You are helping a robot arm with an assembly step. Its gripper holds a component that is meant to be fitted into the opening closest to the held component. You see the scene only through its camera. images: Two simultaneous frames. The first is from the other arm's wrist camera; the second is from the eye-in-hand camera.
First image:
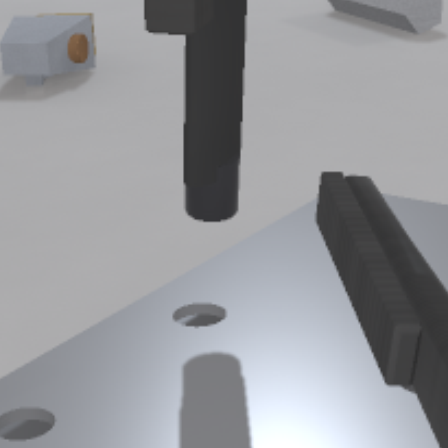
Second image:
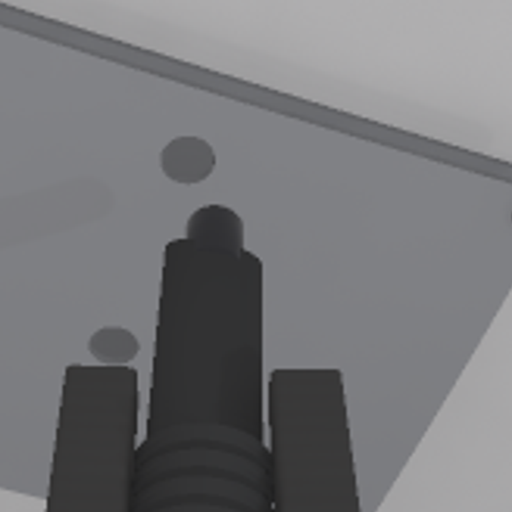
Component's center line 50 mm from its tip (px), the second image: (204, 460)
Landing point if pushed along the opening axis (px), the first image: (216, 306)
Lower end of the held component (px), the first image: (211, 210)
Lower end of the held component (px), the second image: (215, 226)
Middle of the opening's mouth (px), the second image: (187, 160)
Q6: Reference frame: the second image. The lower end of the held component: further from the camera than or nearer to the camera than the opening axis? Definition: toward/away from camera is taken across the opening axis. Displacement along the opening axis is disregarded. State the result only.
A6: Further
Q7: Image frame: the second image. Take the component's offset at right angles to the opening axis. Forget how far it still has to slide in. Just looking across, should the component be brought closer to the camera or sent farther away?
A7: closer
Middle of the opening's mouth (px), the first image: (199, 314)
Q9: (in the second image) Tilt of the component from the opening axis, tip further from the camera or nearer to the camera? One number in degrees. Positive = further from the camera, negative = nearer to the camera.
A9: -6.0
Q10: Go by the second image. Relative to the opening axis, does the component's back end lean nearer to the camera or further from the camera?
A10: Further
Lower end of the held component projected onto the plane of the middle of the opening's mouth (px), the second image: (210, 170)
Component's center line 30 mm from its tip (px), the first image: (215, 50)
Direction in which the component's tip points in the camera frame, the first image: [0.02, 0.87, 0.48]
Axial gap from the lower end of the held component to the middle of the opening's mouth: 19.2 mm
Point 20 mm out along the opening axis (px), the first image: (192, 213)
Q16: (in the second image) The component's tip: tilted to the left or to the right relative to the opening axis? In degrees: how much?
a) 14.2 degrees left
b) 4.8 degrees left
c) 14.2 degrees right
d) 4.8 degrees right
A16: d
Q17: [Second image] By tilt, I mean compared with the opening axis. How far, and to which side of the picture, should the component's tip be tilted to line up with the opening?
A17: 4.8° to the left
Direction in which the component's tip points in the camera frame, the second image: [-0.03, -0.48, 0.88]
